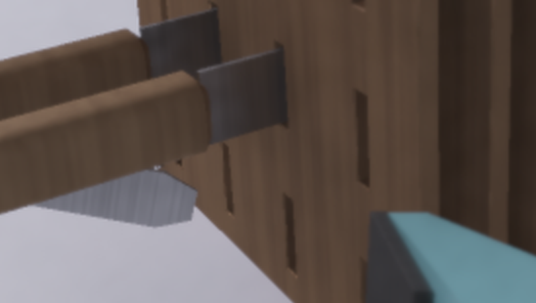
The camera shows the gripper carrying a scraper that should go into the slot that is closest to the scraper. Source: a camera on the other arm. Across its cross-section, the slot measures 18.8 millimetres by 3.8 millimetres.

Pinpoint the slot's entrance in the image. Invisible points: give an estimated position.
[227, 179]

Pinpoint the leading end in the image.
[194, 205]

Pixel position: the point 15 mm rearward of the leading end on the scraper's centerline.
[129, 194]

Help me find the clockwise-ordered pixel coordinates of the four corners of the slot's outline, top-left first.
[220, 141], [228, 147], [233, 217], [226, 210]

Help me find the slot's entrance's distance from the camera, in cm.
26.2 cm

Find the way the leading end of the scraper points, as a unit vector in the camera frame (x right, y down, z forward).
[0.99, 0.16, -0.05]

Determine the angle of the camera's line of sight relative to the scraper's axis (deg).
88

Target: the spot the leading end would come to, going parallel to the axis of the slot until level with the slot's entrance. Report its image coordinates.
[238, 191]

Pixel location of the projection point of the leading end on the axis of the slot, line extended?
[183, 193]

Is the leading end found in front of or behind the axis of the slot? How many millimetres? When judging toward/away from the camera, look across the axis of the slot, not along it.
4.5 mm in front

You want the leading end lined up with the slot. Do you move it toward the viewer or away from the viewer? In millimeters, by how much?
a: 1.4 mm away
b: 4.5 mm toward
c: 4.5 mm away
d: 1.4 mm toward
c

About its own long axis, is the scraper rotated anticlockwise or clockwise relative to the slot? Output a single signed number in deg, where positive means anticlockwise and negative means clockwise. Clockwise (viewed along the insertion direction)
-12

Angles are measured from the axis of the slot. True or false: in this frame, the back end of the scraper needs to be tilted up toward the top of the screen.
False

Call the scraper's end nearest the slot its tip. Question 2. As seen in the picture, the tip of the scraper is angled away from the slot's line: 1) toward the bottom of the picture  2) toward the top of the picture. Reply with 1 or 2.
1

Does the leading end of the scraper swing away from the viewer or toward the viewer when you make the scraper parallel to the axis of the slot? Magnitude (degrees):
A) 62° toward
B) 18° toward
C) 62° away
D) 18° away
D

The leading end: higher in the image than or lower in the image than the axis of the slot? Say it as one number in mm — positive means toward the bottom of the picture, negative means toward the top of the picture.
+3.4

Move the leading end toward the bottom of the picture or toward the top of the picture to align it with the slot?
up
